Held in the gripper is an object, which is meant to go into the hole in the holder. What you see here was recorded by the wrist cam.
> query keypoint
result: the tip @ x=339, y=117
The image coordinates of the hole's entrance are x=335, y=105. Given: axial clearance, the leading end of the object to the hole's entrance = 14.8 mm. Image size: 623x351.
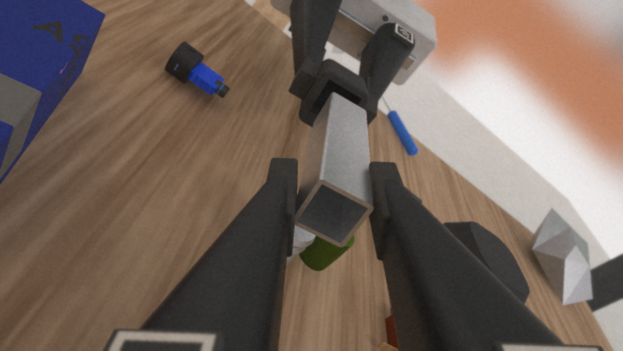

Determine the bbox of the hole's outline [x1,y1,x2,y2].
[309, 79, 362, 129]
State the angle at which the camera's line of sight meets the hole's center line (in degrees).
20
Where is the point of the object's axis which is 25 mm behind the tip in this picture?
x=337, y=138
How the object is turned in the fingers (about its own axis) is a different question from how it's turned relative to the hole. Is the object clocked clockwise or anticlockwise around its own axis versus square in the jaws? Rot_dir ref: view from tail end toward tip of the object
Clockwise
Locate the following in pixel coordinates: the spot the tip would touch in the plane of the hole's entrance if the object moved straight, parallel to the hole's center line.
x=339, y=107
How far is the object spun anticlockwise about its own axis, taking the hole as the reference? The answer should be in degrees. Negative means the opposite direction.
2
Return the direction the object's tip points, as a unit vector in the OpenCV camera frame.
[0.09, -0.50, 0.86]
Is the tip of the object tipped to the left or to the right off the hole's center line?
Right
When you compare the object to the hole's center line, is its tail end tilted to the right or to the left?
Left
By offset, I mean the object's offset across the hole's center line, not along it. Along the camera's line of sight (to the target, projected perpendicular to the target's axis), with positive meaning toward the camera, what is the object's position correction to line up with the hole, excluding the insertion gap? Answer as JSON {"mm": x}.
{"mm": 2}
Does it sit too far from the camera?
Yes.
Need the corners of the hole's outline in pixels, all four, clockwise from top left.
x=329, y=79, x=362, y=98, x=341, y=129, x=309, y=111
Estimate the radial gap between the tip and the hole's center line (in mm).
2
